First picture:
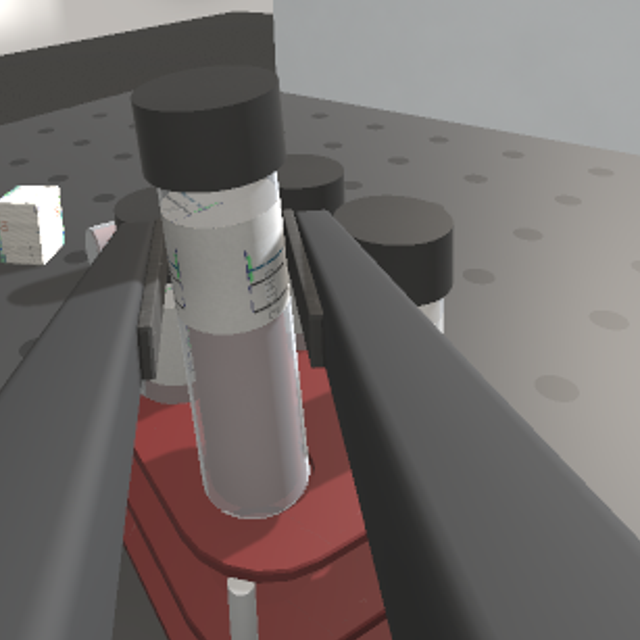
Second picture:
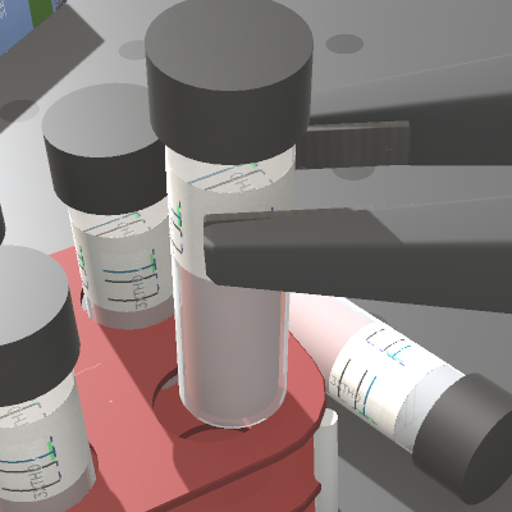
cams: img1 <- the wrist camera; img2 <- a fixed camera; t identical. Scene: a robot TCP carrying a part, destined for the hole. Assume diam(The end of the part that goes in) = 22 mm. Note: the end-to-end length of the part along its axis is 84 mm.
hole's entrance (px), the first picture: (257, 468)
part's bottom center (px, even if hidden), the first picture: (256, 475)
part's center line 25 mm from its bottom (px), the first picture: (242, 371)
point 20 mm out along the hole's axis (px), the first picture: (252, 385)
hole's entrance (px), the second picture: (210, 398)
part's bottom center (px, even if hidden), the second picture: (232, 389)
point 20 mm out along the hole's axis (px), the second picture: (203, 328)
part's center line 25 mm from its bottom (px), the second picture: (231, 304)
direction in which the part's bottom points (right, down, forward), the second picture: [-0.02, 0.67, 0.74]
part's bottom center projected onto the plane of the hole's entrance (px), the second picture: (233, 398)
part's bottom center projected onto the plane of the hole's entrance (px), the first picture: (256, 486)
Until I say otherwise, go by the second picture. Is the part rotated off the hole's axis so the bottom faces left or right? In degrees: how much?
3° left
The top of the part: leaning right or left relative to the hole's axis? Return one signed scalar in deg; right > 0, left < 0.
3
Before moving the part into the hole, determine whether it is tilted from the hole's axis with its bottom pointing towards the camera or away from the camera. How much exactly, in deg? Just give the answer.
4° away
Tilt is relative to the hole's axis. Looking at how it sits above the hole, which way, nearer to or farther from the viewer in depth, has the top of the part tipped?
Toward the viewer
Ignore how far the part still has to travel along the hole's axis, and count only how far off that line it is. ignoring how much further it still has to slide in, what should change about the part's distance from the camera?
make it farther
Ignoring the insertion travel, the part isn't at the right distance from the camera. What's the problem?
It's too close to the camera.
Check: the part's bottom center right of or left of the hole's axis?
right
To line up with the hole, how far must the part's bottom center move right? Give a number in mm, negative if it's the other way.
-4.7
